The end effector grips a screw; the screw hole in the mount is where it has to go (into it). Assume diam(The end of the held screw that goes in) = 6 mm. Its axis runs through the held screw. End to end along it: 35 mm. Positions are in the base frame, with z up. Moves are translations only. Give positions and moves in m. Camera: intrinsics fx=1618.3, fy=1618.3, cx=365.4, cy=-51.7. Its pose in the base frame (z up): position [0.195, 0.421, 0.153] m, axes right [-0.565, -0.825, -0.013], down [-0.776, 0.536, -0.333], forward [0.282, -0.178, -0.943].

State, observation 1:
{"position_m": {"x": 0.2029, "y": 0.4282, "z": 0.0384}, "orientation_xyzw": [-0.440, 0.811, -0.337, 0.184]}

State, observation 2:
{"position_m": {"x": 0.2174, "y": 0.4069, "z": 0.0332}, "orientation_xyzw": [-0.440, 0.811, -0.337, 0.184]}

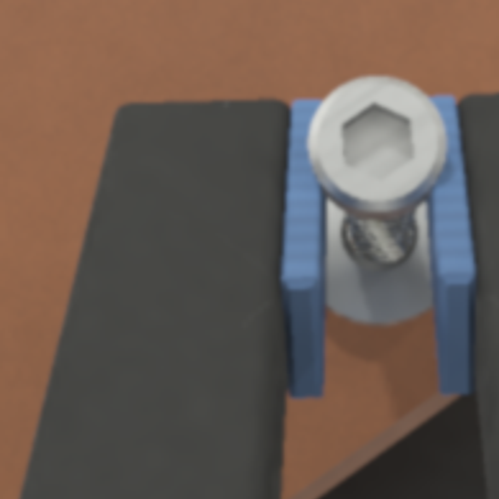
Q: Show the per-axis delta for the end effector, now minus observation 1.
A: {"x": 0.0145, "y": -0.0213, "z": -0.0052}
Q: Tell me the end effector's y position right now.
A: 0.4069
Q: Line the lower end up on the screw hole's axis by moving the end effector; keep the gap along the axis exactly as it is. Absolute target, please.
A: {"x": 0.2175, "y": 0.4071, "z": 0.0332}
